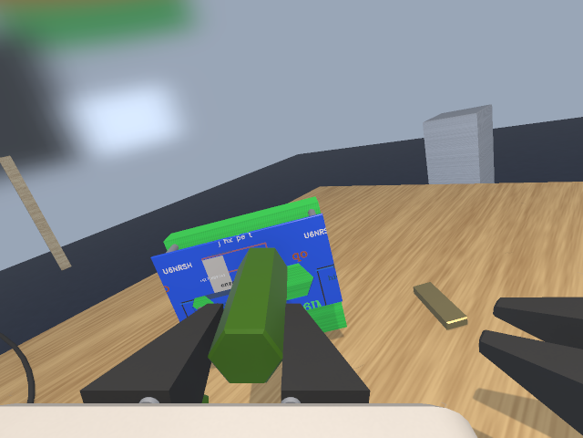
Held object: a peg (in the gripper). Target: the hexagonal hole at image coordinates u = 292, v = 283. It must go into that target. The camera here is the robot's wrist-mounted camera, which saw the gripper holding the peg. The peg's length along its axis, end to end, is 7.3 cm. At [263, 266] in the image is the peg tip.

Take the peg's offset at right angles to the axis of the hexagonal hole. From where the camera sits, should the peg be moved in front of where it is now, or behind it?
behind
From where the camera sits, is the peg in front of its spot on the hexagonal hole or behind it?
in front
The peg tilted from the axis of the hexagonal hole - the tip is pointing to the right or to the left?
right
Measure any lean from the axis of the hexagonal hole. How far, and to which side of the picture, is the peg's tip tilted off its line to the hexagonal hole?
2.6° to the right
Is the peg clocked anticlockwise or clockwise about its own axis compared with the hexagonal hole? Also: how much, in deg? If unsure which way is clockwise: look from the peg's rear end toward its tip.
clockwise, 14.2°
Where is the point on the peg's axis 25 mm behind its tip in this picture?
[258, 288]
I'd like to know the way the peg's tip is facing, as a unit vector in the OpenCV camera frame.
[0.00, -0.33, 0.94]
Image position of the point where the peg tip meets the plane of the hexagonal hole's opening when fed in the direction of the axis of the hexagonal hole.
[263, 258]
